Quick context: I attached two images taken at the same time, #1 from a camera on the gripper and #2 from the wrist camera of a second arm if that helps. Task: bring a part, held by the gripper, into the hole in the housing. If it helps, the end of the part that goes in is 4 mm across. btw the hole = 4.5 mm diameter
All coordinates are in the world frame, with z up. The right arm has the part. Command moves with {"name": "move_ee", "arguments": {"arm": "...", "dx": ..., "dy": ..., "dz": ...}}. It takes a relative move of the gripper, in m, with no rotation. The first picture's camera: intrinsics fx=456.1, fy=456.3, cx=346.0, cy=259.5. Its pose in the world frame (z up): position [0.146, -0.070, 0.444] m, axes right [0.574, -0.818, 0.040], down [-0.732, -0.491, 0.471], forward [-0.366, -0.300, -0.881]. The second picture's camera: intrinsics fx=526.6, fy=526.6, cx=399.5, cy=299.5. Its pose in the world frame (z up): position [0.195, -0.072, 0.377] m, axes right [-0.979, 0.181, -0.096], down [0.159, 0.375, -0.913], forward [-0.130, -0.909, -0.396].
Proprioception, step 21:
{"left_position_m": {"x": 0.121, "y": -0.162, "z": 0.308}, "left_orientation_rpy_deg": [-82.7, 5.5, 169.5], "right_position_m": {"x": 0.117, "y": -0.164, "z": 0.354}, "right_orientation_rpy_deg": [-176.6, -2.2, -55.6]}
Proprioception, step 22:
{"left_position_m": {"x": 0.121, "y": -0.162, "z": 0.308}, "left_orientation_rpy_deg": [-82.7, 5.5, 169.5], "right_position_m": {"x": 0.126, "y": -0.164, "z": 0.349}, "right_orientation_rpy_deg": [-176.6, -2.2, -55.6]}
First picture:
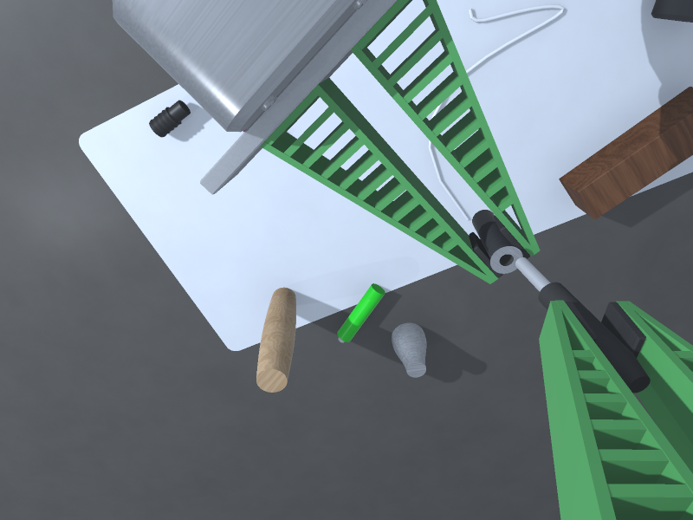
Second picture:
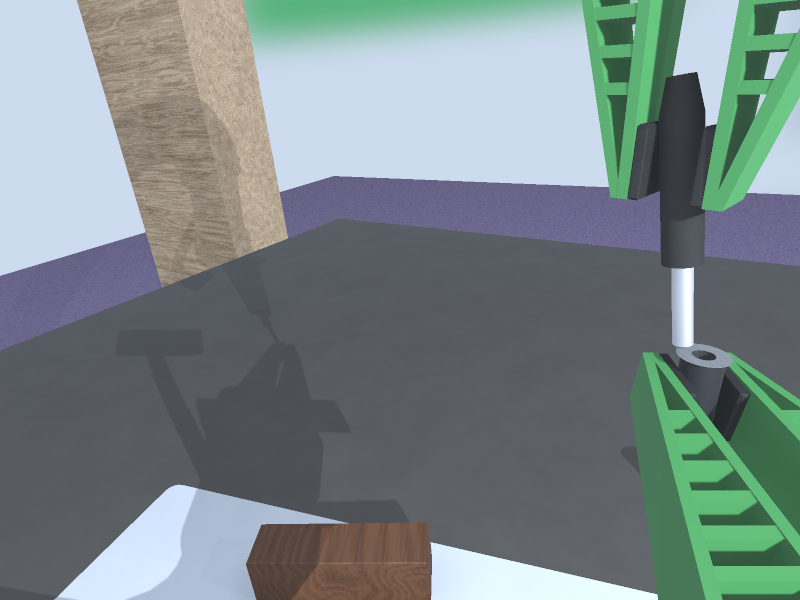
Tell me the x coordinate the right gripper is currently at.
0.126 m

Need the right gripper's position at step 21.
{"x": 0.117, "y": -0.164, "z": 0.354}

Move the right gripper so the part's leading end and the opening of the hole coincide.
{"name": "move_ee", "arguments": {"arm": "right", "dx": -0.002, "dy": 0.004, "dz": -0.001}}
